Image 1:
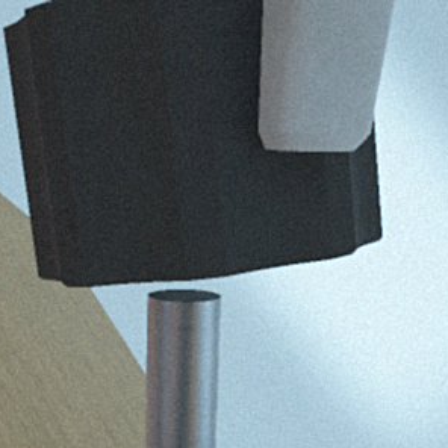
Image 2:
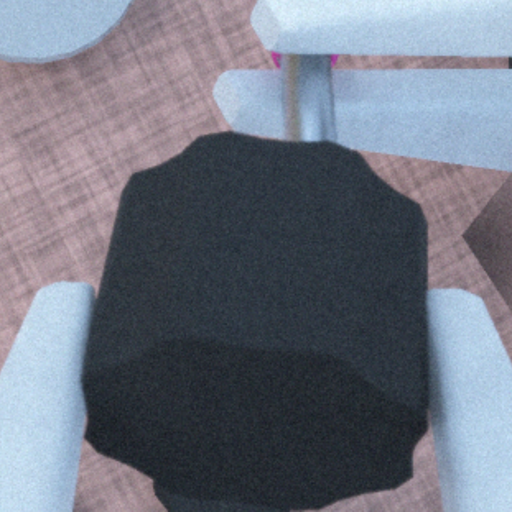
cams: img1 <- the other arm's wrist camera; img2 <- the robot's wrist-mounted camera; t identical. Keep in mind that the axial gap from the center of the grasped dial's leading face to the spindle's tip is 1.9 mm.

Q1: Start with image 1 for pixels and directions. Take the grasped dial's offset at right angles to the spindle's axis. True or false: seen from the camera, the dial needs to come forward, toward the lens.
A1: True

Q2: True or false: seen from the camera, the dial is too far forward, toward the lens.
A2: False

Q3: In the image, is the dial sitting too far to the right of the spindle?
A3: Yes

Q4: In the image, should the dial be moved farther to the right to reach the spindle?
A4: No

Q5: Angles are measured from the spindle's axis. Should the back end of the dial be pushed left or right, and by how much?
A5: Right, 8°

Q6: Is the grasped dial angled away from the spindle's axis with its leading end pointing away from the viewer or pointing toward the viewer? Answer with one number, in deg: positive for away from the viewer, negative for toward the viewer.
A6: -3

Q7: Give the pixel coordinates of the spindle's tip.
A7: [184, 295]

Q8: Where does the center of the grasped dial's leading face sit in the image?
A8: [208, 259]

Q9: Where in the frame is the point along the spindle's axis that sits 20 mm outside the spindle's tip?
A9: [191, 12]

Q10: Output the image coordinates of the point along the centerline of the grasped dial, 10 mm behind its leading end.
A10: [194, 130]

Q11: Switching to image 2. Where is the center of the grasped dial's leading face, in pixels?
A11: [271, 232]

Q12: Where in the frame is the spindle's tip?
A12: [316, 245]

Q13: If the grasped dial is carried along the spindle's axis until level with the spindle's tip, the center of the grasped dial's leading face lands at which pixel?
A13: [271, 216]

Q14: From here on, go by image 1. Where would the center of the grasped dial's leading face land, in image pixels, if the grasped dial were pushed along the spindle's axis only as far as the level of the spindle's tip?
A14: [207, 283]
